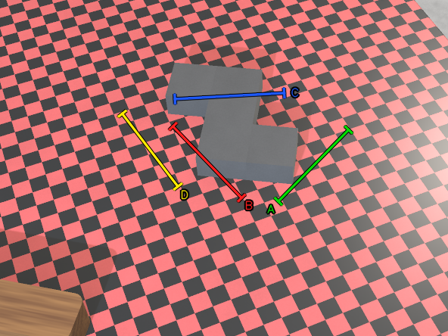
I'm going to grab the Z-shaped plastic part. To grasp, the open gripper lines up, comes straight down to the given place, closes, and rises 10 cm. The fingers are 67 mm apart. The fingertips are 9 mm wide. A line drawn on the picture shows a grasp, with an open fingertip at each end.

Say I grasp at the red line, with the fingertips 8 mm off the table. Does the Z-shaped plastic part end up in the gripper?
No
